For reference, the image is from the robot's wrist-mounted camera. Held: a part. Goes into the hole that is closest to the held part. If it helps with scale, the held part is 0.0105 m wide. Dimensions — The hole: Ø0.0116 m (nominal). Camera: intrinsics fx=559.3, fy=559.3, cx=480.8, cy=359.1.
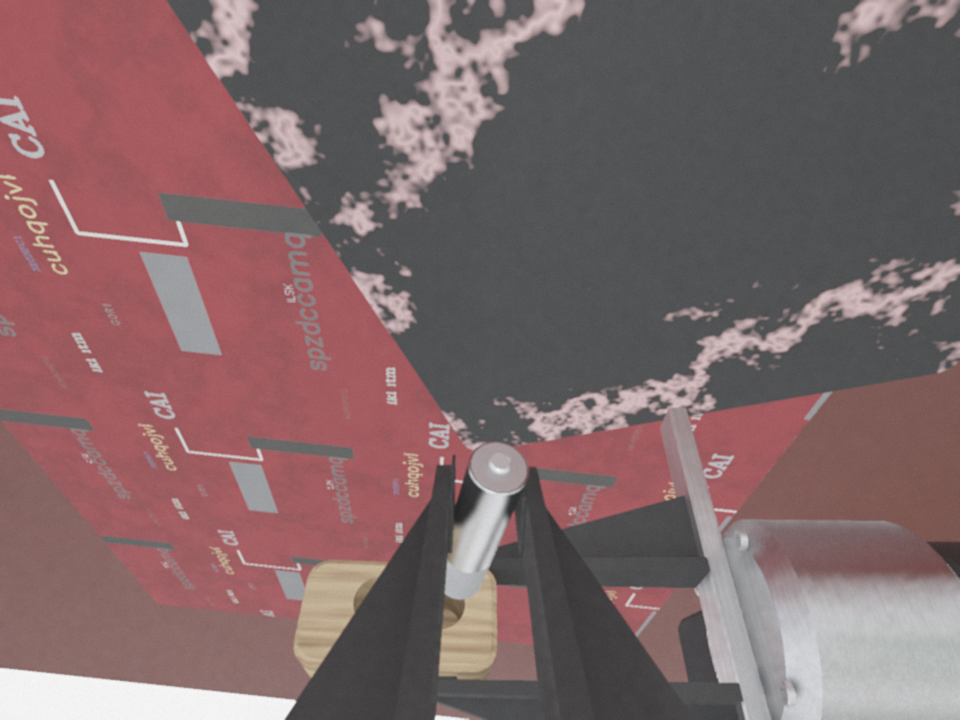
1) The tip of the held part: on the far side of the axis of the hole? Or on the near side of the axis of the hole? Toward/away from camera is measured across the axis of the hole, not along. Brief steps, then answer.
Tip at (459, 576), hole at (441, 603)
Gap along the axis ≈ 16.6 mm
Pushed straight in, it lands at (455, 600)
Its miss has a component of 4.9 px to the far side
Scale that way ≈ 4.26 px/mm
Offset = 4.9 / 4.26 = 1.2 mm
Final answer: Far side
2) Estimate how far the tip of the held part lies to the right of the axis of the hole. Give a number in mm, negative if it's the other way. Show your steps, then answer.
Tip at (459, 576), hole at (441, 603)
Gap along the axis ≈ 16.6 mm
Pushed straight in, it lands at (455, 600)
Its miss has a component of 14.0 px right
Scale that way ≈ 4.09 px/mm
Offset = 14.0 / 4.09 = 3.4 mm
Final answer: 3.4
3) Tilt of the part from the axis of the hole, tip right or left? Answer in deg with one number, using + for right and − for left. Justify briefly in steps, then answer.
Tip at (459, 576)
30 mm back along its center line: (483, 508)
If it were straight, that would be at (466, 517)
The difference has a component of 16.3 px right
At about 5.44 px/mm, that's 16.3 / 5.44 = 3.0 mm
Its tail end leans asin(3.0 / 30) = 6° that way, so its tip points left
Final answer: -6
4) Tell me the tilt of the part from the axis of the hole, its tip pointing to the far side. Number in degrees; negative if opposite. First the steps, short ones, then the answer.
Tip at (459, 576)
30 mm back along its center line: (483, 508)
If it were straight, that would be at (466, 517)
The difference has a component of 11.7 px to the far side
At about 5.1 px/mm, that's 11.7 / 5.1 = 2.3 mm
Its tail end leans asin(2.3 / 30) = 4° that way, so its tip points to the near side
Final answer: -4
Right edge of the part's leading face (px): (481, 579)
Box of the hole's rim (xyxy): [417, 579, 465, 629]
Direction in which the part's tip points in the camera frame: [-0.18, 0.69, 0.70]
